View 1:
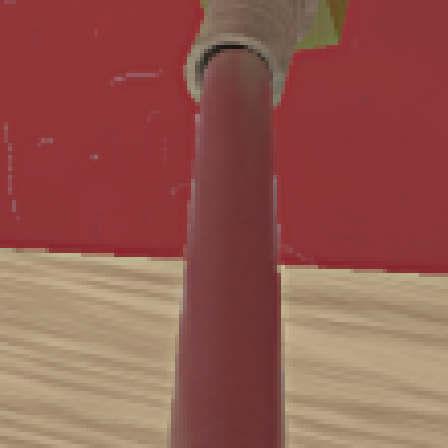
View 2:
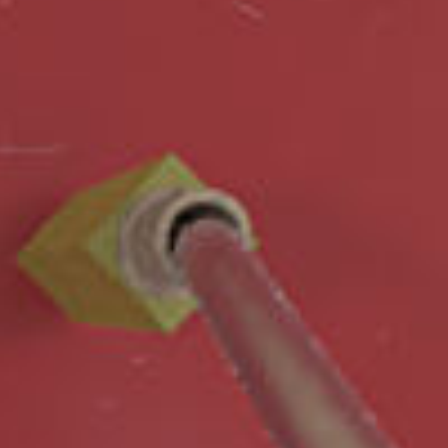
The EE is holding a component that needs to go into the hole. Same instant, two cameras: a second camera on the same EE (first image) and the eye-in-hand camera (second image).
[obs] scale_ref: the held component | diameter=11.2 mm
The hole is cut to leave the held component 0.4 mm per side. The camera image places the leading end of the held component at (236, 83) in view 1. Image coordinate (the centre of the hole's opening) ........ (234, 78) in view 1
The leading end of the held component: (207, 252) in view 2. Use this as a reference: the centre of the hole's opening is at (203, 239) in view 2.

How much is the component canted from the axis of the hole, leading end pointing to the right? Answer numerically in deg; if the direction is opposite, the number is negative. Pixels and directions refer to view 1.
-6
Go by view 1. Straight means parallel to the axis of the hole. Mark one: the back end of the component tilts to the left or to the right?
right
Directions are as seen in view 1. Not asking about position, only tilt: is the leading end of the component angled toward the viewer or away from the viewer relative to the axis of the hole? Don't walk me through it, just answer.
away
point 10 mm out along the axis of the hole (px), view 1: (221, 116)
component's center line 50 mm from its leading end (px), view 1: (232, 236)
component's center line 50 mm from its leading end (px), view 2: (273, 355)
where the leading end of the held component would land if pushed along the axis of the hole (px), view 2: (201, 252)
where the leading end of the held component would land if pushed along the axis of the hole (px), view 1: (241, 68)
